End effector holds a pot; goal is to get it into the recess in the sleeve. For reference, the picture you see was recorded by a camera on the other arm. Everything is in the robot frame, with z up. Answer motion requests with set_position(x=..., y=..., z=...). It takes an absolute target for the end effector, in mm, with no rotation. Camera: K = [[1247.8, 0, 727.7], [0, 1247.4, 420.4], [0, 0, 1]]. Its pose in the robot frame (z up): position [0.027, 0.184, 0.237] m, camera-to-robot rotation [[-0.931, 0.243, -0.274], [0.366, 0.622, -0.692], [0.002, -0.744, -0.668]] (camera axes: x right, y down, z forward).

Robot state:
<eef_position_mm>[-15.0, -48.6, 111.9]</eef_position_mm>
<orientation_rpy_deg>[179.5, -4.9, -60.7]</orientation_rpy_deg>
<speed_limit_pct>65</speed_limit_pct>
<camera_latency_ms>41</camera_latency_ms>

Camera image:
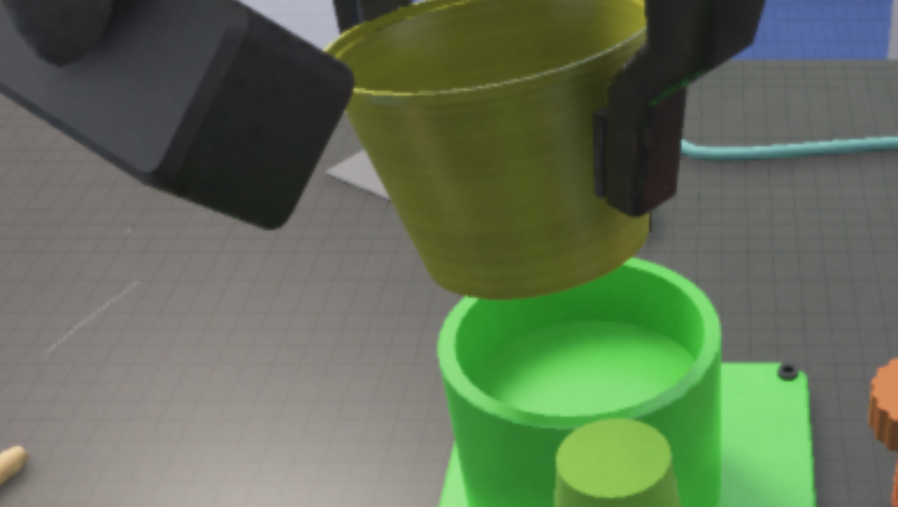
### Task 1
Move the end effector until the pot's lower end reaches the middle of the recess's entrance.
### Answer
set_position(x=-23.3, y=-53.1, z=82.0)
